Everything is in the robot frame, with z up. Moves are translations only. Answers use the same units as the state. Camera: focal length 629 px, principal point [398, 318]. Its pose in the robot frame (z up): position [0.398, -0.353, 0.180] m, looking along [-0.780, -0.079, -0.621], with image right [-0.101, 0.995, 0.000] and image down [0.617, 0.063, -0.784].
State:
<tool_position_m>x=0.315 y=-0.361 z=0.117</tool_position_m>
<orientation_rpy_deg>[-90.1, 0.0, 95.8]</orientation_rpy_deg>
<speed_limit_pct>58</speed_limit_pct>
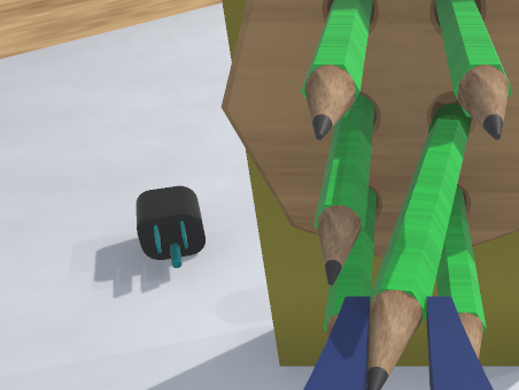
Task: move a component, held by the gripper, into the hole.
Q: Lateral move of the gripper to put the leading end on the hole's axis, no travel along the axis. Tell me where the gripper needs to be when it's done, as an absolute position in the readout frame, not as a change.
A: x=0.315 y=-0.361 z=0.117
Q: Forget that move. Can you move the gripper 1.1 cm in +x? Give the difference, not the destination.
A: x=0.011 y=0.000 z=0.000
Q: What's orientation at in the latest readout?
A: [-90.1, 0.0, 95.8]
